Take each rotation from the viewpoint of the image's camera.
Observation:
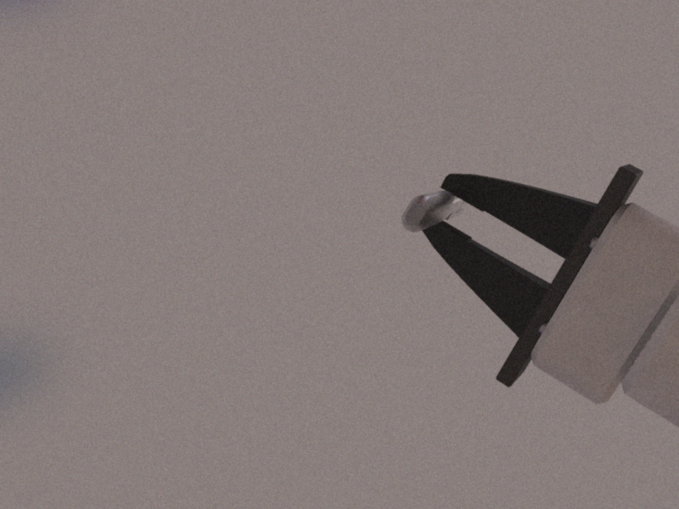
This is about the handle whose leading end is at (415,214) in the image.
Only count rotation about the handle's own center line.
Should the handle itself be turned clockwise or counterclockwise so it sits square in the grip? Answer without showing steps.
Counterclockwise
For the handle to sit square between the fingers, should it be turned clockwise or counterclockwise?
Counterclockwise
